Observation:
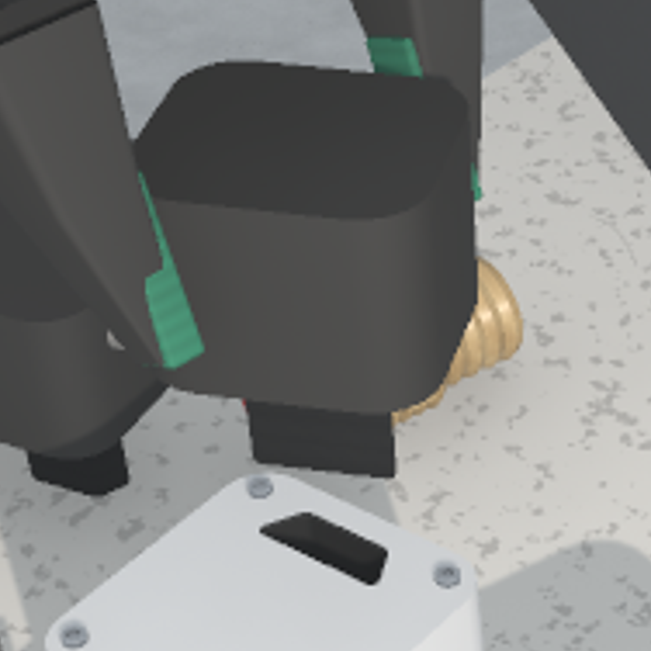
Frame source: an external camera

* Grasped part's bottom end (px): [330, 458]
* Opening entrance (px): [330, 544]
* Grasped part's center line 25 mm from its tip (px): [316, 324]
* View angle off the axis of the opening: 49°
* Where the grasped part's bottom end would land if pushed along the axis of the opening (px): [342, 549]
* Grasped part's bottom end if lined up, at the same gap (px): [318, 453]
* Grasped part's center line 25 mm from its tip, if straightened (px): [312, 327]
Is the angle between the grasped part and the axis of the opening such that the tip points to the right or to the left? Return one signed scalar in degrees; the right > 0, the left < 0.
-2
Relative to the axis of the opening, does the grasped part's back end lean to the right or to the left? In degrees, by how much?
2° right
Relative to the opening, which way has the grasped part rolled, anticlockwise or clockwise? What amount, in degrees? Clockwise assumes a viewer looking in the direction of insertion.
24° anticlockwise
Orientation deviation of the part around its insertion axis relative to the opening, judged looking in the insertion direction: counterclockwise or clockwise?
counterclockwise
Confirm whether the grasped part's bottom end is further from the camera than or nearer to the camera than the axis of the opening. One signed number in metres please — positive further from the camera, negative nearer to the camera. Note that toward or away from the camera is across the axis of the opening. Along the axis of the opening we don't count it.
-0.0017
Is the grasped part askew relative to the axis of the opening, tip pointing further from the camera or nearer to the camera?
Nearer
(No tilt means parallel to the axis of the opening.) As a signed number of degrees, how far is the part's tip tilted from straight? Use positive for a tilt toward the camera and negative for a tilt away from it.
+2°
